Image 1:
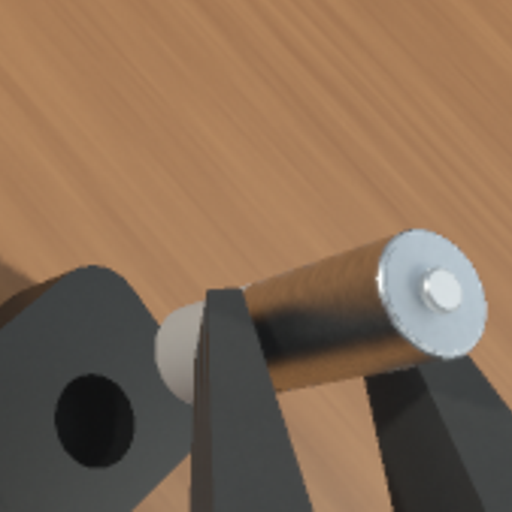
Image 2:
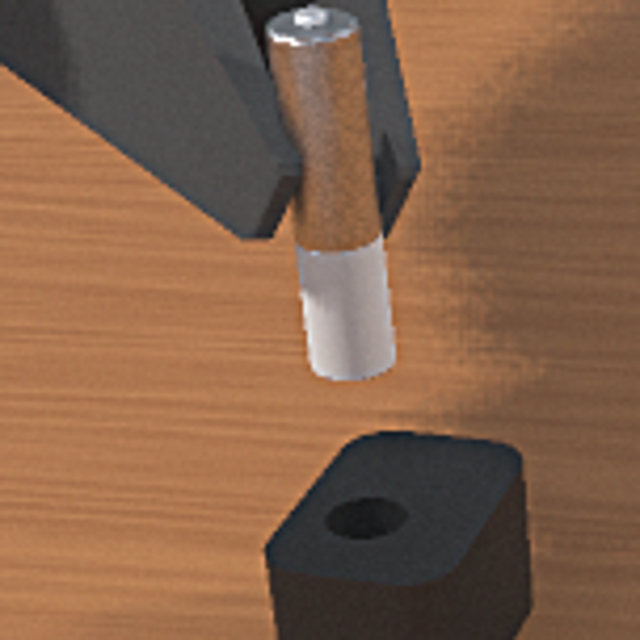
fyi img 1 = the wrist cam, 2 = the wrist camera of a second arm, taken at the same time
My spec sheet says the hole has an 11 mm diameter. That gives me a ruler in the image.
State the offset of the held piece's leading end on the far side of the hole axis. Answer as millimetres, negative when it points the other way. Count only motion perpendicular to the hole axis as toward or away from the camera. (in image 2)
-6.0
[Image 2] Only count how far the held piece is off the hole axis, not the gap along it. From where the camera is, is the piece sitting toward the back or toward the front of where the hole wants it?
front
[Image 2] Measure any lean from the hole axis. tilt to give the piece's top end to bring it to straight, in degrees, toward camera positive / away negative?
-3°
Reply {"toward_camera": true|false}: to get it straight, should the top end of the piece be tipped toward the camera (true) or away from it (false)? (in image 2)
{"toward_camera": false}
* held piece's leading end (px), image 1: [196, 356]
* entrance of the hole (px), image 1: [95, 420]
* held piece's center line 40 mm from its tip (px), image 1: [407, 299]
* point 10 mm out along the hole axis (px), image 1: [125, 417]
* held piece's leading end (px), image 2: [353, 362]
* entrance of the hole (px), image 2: [366, 518]
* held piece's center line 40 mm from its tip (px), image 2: [315, 56]
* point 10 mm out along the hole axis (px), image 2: [359, 452]
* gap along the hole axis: 26.0 mm
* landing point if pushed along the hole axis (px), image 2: [374, 540]
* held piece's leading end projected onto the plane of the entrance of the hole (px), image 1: [108, 373]
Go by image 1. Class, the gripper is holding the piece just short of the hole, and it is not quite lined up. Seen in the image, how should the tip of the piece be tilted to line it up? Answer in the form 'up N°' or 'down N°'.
up 2°
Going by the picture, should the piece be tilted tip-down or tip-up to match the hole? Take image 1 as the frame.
tip-up
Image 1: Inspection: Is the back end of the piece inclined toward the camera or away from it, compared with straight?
The back end is inclined 2° away from the camera.
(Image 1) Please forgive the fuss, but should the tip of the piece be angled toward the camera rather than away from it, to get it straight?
No
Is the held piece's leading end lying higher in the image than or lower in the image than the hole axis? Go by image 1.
higher
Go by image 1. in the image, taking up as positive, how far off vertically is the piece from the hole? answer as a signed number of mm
+5.2 mm
